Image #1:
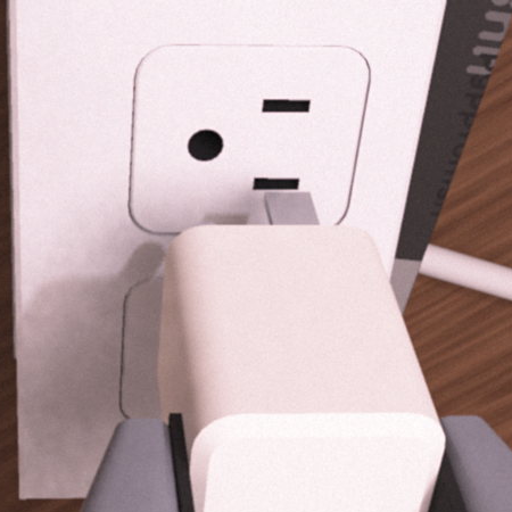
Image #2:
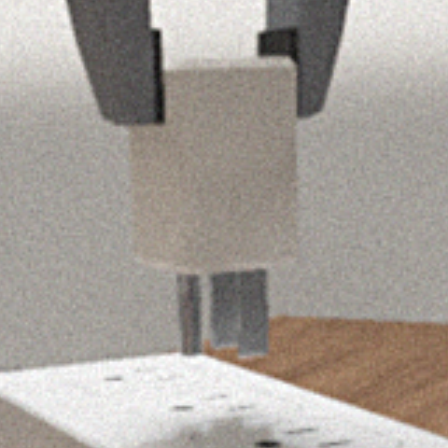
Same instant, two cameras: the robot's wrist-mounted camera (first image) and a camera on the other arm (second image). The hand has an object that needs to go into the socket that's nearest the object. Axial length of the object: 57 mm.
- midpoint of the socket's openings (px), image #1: (245, 145)
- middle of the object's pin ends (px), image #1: (245, 233)
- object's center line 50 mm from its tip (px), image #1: (300, 478)
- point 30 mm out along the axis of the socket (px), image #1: (275, 263)
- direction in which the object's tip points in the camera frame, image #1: [-0.05, -0.65, 0.76]
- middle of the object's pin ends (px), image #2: (217, 353)
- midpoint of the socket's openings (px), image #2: (207, 404)
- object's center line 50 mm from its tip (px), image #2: (210, 98)
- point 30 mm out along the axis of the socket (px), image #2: (203, 261)
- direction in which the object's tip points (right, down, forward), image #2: [0.03, 0.95, 0.31]
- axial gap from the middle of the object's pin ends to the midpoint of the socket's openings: 1.21 cm
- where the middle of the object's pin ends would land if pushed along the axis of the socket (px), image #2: (218, 411)
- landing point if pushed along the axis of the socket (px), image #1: (235, 188)
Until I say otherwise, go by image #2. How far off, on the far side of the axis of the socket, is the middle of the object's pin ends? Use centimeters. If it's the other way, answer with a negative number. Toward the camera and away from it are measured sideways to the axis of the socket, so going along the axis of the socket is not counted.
-0.69
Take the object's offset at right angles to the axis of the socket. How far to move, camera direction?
6.9 mm away from the camera.
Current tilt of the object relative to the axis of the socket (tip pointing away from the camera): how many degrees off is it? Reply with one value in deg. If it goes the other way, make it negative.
0
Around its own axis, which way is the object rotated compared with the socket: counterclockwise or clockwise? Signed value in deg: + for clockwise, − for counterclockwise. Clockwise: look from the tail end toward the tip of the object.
0
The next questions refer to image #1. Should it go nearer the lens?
Yes
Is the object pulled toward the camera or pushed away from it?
pushed
